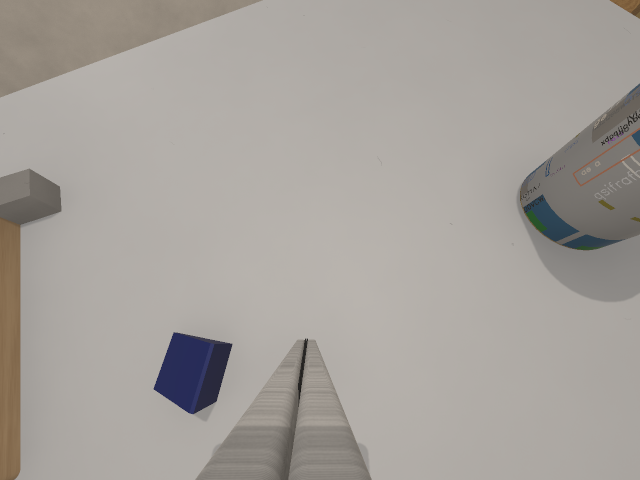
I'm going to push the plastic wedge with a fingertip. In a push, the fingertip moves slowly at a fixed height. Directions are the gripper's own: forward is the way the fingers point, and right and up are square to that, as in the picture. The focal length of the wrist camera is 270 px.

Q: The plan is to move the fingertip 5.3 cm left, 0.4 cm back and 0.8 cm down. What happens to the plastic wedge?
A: It slides along with almost no turn.

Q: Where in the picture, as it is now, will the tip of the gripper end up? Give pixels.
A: (209, 368)

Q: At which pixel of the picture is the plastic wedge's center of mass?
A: (195, 368)
